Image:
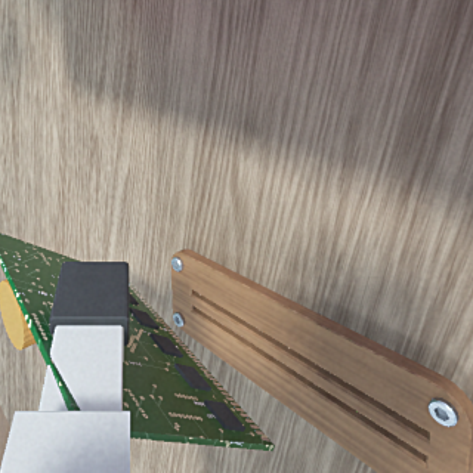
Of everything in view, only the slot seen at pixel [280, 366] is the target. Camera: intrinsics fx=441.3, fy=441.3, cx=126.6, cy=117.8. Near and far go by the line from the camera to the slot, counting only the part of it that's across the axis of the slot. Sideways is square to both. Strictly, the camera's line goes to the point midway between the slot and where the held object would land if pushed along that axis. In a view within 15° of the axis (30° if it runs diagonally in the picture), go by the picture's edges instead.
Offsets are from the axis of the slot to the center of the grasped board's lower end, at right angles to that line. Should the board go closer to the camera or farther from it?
Closer
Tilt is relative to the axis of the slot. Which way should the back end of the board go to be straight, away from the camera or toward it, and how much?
Away from the camera, 25 degrees.
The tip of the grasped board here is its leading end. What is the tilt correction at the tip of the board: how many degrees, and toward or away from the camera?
25° toward the camera
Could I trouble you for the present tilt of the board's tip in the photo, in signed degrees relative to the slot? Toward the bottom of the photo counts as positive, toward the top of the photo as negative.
+24°
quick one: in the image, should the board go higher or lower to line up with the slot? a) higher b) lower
b
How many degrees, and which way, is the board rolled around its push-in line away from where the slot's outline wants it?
8° clockwise.
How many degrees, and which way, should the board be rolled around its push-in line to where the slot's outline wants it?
8° counterclockwise.
